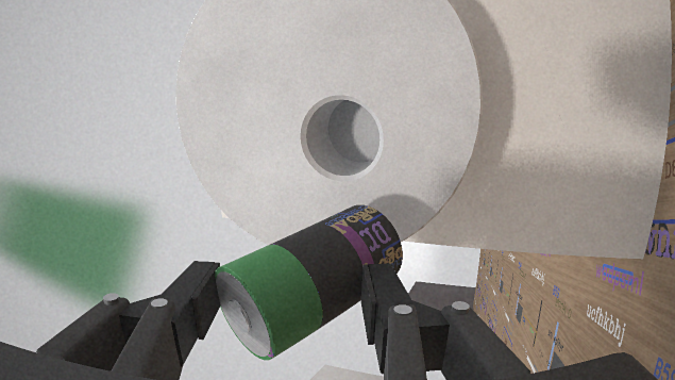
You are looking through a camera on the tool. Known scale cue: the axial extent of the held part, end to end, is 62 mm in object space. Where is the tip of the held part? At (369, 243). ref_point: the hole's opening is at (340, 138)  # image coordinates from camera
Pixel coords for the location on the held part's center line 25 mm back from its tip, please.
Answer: (324, 269)
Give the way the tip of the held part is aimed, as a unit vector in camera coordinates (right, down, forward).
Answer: [0.72, -0.26, 0.65]
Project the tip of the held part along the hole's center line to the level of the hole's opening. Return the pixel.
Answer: (379, 227)
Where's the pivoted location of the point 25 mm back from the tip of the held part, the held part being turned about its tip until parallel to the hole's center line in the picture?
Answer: (352, 272)
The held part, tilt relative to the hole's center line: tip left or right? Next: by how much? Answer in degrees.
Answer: right, 26 deg
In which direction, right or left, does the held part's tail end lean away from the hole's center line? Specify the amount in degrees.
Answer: left, 26 deg
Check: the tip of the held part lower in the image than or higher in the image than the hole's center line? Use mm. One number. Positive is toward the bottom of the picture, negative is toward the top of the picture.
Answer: +38.1
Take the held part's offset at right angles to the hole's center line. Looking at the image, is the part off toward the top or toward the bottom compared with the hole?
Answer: It's off toward the bottom of the image.
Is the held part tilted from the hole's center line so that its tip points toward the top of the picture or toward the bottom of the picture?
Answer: up
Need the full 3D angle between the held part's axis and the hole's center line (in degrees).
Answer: 27 deg
